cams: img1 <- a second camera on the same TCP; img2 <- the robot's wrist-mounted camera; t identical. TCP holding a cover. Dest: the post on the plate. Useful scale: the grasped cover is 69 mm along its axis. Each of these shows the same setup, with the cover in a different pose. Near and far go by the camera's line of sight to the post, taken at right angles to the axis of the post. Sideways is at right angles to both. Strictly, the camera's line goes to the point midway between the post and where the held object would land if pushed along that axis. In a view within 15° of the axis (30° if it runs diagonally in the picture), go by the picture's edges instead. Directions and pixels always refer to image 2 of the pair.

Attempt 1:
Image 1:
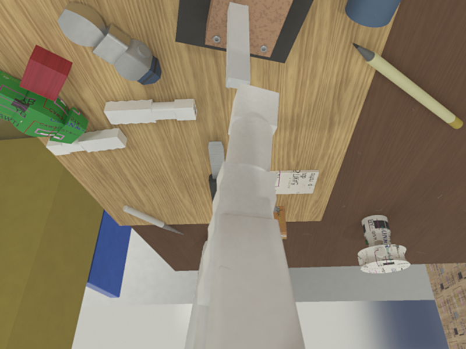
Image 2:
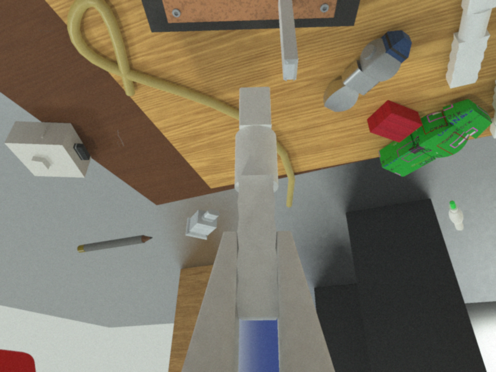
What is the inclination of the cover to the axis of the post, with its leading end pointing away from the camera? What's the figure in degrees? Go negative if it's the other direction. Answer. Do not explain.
-7
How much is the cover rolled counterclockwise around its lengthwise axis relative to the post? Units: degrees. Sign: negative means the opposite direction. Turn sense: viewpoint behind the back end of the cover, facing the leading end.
0
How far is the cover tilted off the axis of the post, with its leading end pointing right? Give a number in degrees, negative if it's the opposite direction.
0
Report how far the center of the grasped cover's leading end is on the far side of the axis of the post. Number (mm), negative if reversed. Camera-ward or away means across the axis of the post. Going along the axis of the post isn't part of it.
-3.8

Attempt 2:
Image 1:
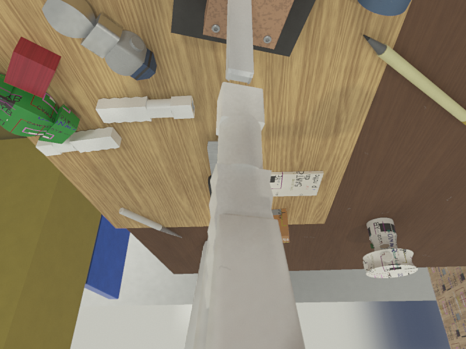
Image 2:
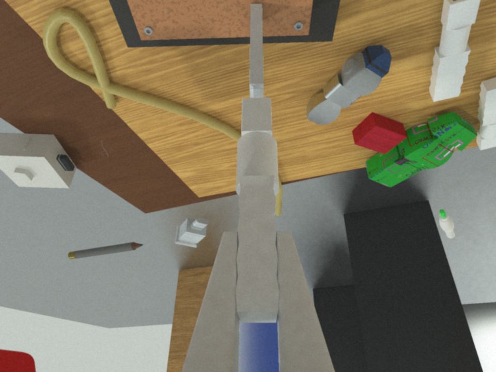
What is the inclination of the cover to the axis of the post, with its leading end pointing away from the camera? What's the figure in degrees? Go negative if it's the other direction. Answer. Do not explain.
0
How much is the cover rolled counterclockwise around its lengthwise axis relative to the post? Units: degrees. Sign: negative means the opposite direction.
0
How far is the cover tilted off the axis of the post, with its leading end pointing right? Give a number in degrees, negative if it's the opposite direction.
0
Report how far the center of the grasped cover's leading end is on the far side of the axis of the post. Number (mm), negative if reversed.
0.0

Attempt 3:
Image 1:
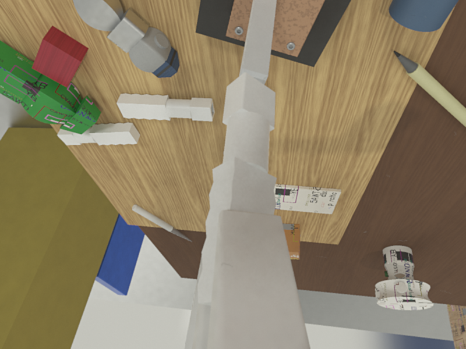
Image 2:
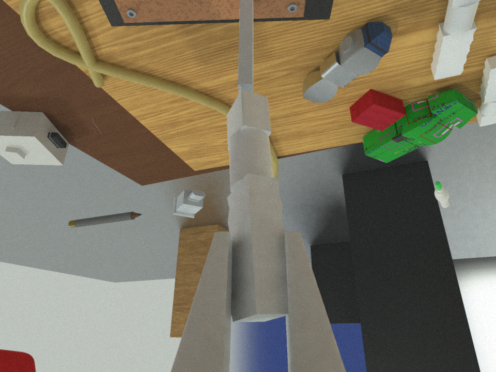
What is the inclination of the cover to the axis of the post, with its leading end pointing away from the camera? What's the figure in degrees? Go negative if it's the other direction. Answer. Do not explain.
4
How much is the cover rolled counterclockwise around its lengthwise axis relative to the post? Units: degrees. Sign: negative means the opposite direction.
-27
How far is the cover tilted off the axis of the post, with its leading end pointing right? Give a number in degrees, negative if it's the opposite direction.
-3
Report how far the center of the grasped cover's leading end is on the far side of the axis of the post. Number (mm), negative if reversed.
0.0

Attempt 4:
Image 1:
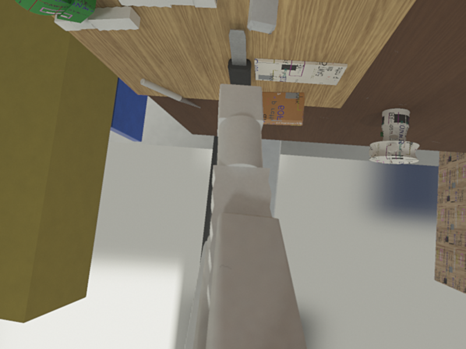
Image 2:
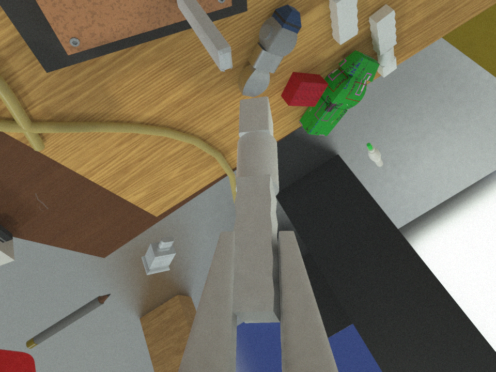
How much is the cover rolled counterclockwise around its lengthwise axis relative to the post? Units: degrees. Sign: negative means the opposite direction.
8
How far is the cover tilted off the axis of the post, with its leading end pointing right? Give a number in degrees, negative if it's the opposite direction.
24
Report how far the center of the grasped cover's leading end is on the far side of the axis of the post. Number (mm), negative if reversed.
4.9

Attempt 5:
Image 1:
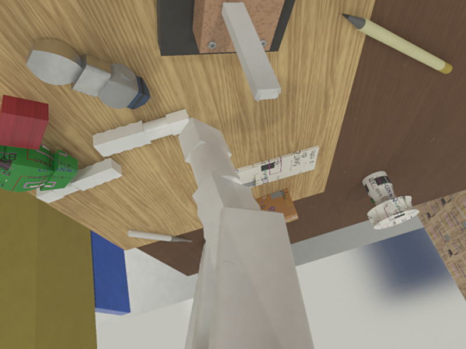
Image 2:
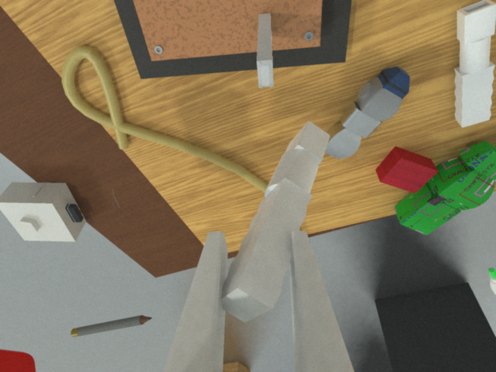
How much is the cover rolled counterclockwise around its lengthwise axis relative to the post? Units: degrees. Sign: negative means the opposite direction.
-33
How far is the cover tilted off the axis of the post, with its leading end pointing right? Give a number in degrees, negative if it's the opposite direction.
19
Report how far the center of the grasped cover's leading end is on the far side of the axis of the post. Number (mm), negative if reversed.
26.1

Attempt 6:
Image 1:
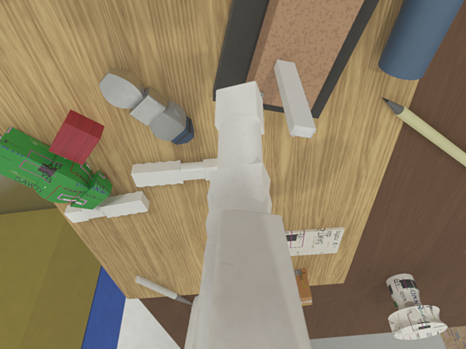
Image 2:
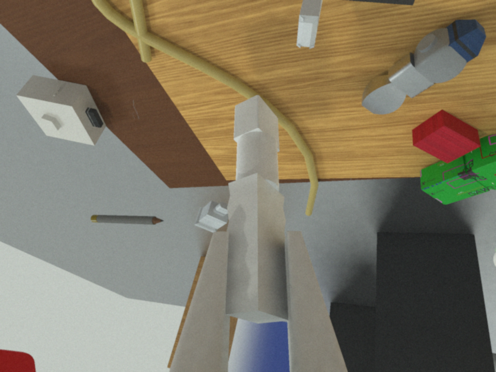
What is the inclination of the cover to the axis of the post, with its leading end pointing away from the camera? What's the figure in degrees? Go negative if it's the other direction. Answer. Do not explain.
2
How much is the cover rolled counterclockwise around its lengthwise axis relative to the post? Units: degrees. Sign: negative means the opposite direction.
31
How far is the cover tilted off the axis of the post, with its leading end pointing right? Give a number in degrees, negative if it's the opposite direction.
-12
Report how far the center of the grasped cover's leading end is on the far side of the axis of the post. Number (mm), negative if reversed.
31.6
